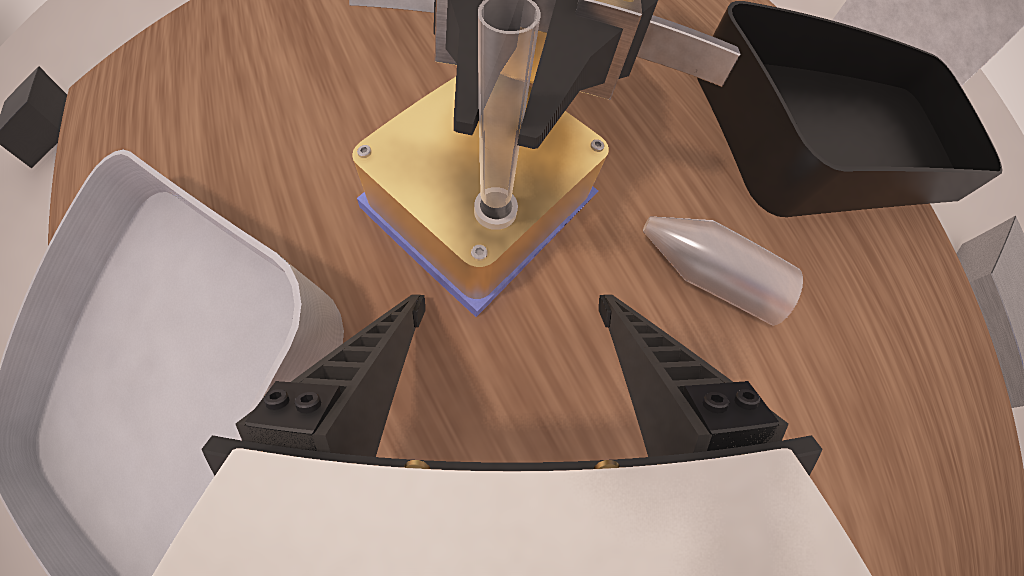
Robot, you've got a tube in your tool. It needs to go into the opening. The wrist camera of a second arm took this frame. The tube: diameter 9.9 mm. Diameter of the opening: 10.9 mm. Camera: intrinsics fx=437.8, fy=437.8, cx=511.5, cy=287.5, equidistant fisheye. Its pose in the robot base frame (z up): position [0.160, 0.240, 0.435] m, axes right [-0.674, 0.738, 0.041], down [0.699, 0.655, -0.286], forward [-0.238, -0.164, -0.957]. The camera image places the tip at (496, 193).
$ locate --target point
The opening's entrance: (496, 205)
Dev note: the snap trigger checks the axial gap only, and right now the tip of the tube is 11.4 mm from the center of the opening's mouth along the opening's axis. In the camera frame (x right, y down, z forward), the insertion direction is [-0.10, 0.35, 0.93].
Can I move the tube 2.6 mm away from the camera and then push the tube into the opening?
No. Swing the tube's back end 10.4 degrees away from the camera, pivoting on its tip. Then make that move, and guide it straight in.

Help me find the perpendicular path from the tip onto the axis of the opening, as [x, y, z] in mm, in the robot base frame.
[-2.4, -1.2, -0.2]

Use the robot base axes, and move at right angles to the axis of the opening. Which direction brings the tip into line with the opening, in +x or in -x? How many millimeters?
2.4 mm -x

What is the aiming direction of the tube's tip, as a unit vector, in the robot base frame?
[-0.07, -0.09, -0.99]

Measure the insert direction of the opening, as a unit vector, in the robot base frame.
[0.09, 0.00, -1.00]

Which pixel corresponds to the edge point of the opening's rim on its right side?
(512, 207)

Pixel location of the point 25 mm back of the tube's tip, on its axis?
(498, 156)

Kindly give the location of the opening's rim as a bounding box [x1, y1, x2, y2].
[480, 191, 512, 219]

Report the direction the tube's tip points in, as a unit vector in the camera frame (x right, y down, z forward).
[-0.06, 0.18, 0.98]

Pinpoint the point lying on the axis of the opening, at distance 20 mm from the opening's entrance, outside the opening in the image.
(500, 170)

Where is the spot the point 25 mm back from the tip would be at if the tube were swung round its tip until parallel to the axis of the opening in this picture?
(502, 142)

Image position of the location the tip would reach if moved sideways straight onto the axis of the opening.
(498, 186)

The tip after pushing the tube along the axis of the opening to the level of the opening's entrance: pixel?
(493, 211)

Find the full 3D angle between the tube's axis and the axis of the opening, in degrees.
10.5
